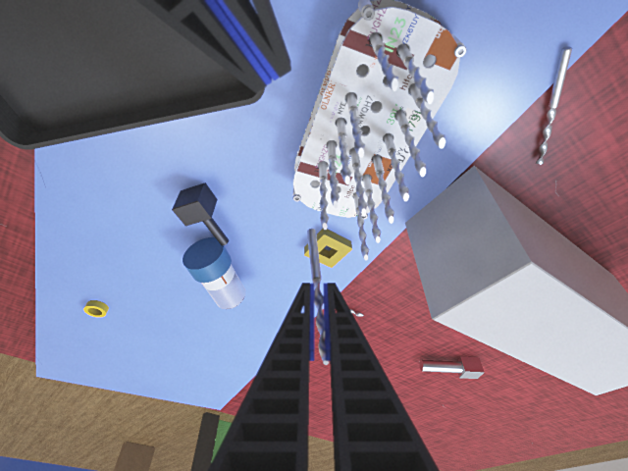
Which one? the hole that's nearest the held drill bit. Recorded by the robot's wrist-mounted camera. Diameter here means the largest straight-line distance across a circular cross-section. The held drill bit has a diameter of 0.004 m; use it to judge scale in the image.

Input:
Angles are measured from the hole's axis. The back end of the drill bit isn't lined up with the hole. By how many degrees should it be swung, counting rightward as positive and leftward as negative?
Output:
-5°
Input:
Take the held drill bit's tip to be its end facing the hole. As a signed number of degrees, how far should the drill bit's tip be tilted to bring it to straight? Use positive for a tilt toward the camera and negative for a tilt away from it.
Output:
-4°
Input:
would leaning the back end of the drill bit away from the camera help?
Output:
no
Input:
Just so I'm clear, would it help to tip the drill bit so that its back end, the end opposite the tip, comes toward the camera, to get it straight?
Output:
Yes
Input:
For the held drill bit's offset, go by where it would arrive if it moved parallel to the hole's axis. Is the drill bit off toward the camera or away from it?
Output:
toward
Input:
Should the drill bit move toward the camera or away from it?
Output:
away
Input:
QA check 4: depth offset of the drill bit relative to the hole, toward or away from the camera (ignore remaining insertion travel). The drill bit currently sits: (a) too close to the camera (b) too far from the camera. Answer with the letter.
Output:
a
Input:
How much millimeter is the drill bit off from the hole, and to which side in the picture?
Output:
1.9 mm to the left
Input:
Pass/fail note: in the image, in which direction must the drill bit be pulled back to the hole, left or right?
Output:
Right
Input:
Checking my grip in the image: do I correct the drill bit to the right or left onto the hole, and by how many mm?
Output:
Right, 1.9 mm
